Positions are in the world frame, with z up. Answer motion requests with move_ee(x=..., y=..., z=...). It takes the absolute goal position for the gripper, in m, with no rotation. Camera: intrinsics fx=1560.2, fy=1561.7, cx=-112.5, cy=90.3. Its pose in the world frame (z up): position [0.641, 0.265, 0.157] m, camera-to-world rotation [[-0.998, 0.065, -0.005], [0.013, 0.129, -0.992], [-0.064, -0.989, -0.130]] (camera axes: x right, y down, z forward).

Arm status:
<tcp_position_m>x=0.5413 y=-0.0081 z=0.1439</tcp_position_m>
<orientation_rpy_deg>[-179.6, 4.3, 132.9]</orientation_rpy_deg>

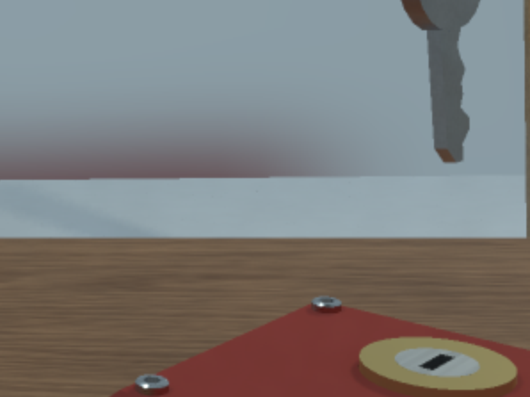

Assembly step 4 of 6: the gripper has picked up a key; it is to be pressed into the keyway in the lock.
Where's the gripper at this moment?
x=0.5413 y=-0.0081 z=0.1439
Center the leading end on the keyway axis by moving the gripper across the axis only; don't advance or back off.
move_ee(x=0.5418, y=-0.0092, z=0.1440)
